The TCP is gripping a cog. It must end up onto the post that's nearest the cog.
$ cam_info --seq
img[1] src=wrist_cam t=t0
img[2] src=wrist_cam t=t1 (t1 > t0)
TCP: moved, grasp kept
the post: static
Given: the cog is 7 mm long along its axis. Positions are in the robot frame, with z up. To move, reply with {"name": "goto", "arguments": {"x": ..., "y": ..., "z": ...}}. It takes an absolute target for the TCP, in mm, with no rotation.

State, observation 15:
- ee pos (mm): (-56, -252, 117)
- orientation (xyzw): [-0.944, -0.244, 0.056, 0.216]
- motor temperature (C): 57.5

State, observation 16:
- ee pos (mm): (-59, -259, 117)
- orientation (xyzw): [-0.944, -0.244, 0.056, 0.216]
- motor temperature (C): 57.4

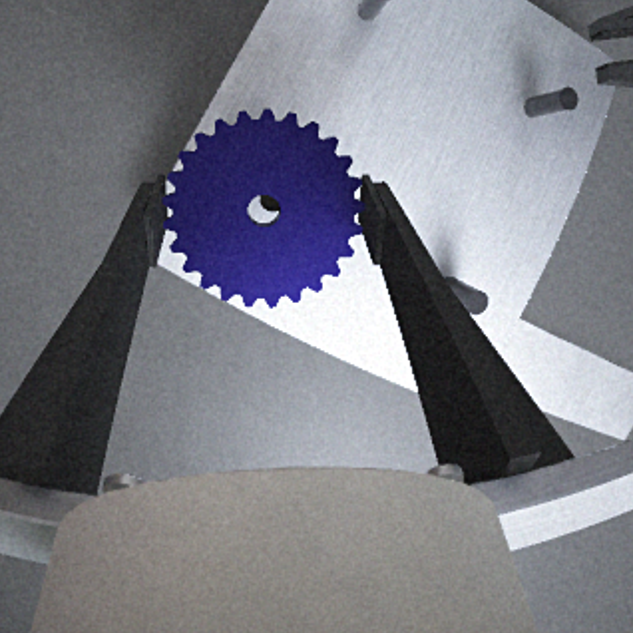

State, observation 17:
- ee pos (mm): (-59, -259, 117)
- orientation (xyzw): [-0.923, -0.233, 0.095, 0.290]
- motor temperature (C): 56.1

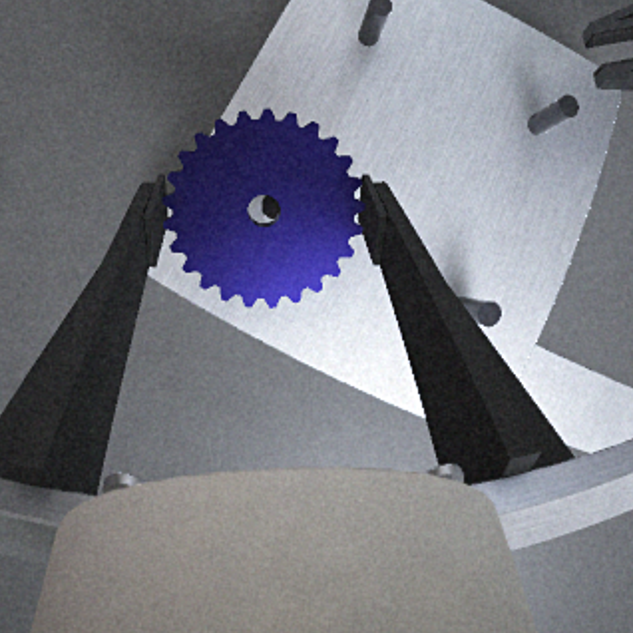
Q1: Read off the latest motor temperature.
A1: 56.1 C
